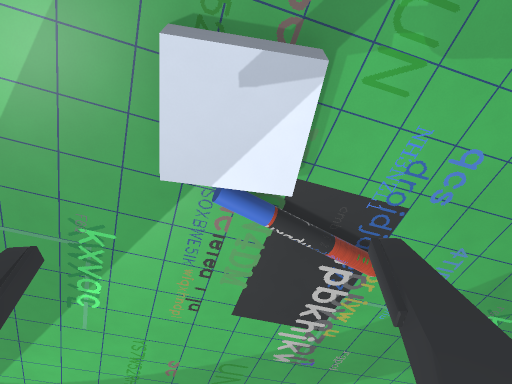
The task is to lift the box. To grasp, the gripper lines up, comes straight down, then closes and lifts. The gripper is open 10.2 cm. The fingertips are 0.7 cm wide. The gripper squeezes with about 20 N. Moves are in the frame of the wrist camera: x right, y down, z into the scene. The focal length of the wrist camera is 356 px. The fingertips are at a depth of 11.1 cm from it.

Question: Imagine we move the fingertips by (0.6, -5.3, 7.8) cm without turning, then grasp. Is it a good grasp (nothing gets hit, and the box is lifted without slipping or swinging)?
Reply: No

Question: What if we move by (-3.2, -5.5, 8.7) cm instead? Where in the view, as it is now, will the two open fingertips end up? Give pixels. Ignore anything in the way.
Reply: (78, 127) and (261, 122)

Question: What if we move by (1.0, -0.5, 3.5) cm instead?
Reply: (117, 226) and (366, 220)
